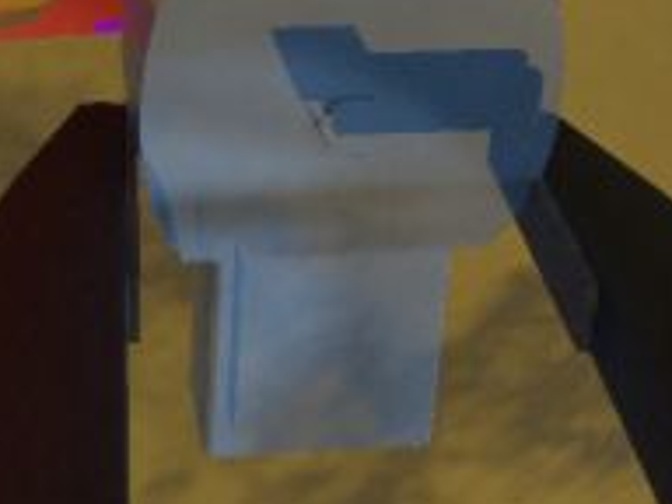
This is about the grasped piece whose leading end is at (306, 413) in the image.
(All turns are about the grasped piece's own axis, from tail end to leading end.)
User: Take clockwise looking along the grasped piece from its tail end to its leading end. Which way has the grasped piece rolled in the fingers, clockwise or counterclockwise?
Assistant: counterclockwise
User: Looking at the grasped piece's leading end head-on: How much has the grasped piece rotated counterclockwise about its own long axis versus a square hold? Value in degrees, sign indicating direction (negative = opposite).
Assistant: -6.1
